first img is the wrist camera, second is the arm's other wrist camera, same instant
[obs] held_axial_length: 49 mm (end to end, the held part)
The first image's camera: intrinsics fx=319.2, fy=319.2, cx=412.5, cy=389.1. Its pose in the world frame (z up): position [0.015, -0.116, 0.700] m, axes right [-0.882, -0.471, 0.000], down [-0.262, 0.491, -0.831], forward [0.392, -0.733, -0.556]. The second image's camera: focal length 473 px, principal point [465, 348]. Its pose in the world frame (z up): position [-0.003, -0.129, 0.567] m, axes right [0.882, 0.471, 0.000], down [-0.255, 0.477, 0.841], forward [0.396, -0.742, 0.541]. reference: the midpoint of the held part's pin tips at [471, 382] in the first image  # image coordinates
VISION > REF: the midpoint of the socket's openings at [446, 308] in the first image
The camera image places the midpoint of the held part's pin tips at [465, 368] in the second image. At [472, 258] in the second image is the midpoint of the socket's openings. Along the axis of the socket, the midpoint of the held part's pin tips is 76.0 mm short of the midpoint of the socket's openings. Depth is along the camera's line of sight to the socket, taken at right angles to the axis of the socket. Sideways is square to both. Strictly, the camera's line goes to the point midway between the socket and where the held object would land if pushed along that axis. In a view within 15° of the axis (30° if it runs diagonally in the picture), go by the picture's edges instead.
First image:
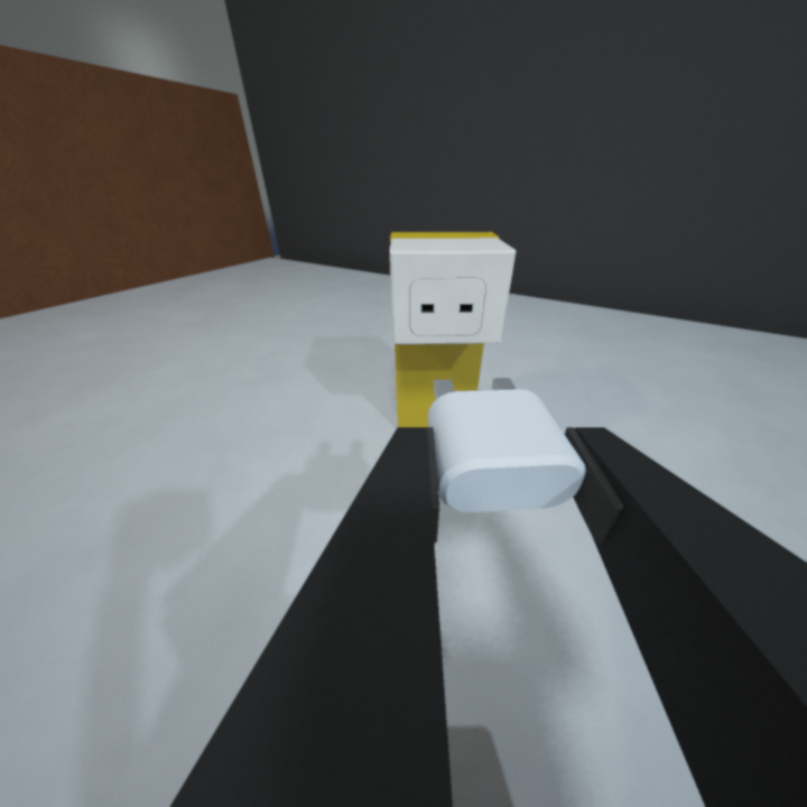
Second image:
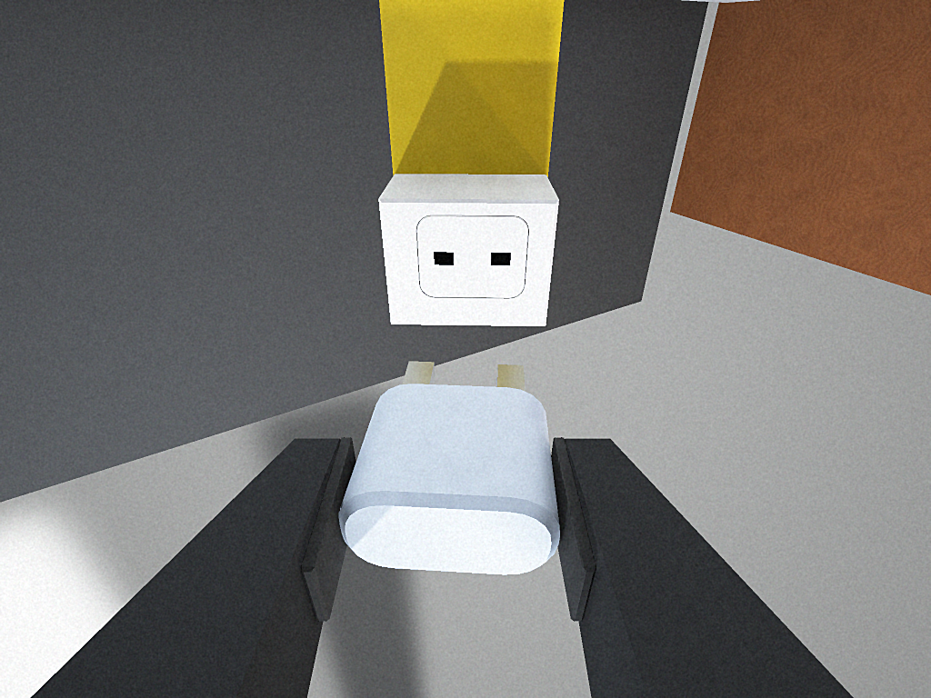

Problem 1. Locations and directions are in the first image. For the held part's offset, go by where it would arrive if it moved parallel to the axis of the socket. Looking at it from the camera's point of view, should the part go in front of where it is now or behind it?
front
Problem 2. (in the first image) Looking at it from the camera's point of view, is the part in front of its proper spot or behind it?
behind
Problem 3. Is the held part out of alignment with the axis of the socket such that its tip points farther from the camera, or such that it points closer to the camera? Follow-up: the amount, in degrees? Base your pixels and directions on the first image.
1° closer
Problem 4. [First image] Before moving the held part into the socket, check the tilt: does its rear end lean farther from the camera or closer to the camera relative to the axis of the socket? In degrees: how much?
1° farther
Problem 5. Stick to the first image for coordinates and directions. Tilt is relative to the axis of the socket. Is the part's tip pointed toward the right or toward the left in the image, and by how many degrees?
Toward the left, 2°
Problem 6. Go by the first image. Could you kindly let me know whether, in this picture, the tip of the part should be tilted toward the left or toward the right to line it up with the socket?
The tip should be tilted toward the right.
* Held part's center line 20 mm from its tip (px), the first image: [484, 416]
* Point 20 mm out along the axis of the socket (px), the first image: [451, 321]
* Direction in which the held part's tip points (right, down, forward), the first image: [-0.06, -0.56, 0.83]
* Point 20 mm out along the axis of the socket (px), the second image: [471, 280]
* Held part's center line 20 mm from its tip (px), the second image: [460, 422]
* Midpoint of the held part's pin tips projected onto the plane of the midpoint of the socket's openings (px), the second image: [470, 254]
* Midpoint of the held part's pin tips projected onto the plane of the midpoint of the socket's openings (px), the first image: [447, 311]
